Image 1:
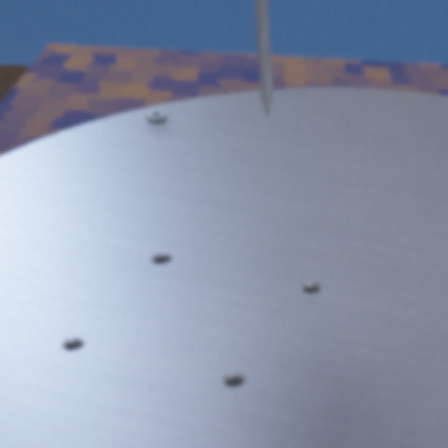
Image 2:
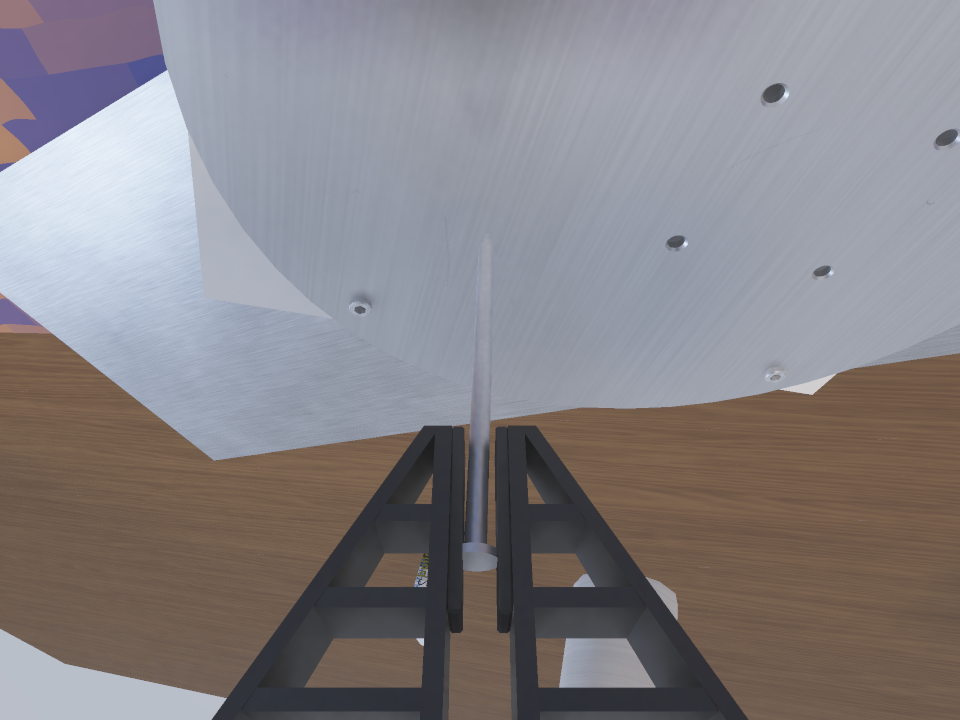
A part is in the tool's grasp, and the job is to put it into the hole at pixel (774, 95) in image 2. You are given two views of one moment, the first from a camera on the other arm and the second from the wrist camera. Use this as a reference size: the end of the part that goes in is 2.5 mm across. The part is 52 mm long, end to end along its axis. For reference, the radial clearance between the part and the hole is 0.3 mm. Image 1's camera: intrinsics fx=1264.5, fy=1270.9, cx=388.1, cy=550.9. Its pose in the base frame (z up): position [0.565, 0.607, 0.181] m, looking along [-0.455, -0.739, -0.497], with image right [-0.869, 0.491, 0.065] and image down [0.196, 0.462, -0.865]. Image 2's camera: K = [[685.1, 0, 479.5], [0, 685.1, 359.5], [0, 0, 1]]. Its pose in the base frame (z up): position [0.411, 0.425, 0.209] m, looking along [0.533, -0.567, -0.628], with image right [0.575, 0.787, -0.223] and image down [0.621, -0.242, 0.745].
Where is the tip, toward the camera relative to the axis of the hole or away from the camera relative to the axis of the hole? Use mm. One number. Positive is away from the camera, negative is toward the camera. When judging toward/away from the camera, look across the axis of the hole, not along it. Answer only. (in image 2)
0.7
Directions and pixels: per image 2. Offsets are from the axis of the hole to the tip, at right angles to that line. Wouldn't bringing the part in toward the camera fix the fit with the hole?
Yes
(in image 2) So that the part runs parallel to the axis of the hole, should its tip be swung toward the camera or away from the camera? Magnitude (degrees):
Toward, 2°
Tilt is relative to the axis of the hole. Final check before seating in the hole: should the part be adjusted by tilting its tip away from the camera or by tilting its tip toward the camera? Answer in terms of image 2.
It should be adjusted by tilting its tip 2° toward the camera.
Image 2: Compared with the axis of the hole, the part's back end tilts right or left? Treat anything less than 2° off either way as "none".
none
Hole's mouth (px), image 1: [311, 287]
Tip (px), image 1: [267, 116]
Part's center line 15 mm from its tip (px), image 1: [263, 38]
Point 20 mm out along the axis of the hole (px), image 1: [303, 182]
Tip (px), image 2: [487, 233]
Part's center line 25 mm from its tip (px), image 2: [482, 361]
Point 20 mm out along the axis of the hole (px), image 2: [814, 183]
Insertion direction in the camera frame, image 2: [0.00, -0.80, 0.60]
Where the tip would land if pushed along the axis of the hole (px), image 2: [486, 179]
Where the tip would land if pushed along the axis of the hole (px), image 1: [273, 177]
